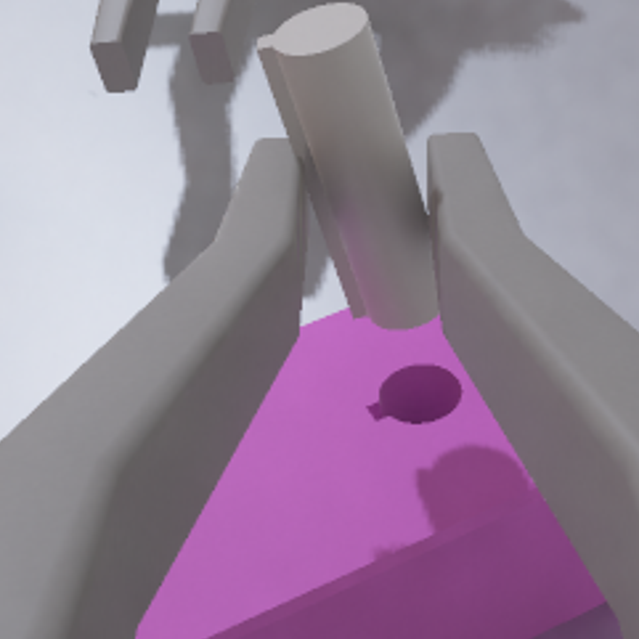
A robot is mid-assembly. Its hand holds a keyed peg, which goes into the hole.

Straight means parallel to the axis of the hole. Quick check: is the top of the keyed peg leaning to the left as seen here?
Yes.
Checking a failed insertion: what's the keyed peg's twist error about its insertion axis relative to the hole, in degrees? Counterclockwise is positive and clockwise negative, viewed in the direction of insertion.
-25°
